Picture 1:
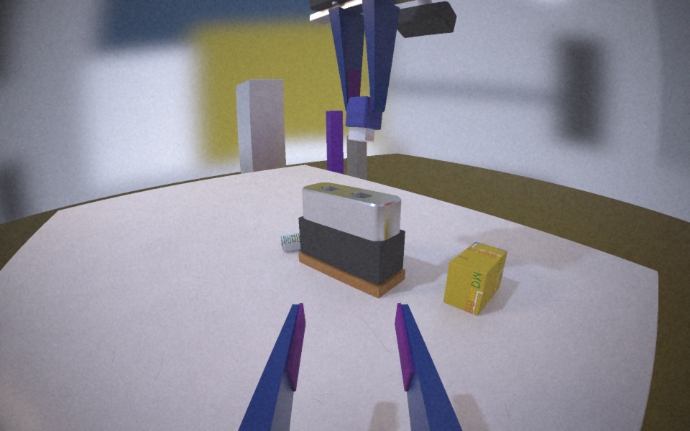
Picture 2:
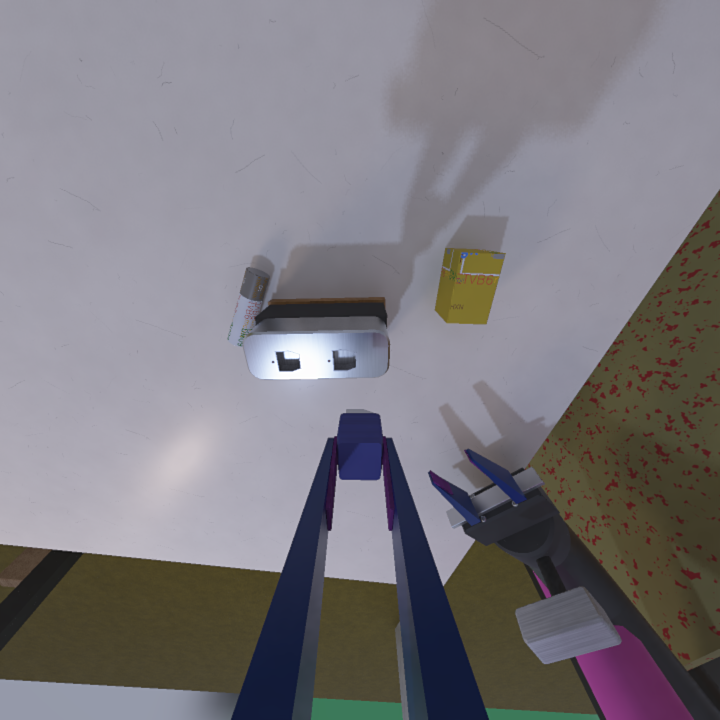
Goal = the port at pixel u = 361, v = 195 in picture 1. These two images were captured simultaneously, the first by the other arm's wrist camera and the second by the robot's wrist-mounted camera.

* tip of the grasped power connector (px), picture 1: (361, 140)
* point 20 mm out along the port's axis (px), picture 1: (361, 170)
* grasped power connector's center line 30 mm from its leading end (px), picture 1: (365, 99)
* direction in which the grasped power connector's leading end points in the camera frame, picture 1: [-0.09, 0.97, 0.21]
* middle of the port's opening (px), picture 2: (344, 360)
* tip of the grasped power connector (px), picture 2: (360, 420)
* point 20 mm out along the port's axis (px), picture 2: (342, 376)
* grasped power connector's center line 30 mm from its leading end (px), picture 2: (359, 461)
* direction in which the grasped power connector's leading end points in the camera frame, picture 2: [0.01, -0.31, 0.95]
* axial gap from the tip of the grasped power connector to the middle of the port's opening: 44 mm
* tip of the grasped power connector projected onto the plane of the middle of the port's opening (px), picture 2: (360, 376)
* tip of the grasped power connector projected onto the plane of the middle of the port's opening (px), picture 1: (361, 200)

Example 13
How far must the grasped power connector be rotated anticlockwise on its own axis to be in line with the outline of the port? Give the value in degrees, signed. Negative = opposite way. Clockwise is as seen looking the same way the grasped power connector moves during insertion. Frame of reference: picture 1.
+1

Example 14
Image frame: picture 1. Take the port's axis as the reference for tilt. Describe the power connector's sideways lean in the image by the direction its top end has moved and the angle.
Right, 6°

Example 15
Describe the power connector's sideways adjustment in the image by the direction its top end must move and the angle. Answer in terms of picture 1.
Left, 6°

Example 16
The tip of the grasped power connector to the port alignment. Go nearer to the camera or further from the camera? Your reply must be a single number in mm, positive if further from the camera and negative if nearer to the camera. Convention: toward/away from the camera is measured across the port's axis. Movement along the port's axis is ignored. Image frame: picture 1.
+15

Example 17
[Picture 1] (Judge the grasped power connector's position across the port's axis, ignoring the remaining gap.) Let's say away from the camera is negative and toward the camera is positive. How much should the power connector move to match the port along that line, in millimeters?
-15 mm

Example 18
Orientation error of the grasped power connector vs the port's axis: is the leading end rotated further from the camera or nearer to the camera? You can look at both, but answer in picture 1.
nearer

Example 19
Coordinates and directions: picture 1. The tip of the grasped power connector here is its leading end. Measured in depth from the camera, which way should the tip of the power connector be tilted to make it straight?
Away from the camera
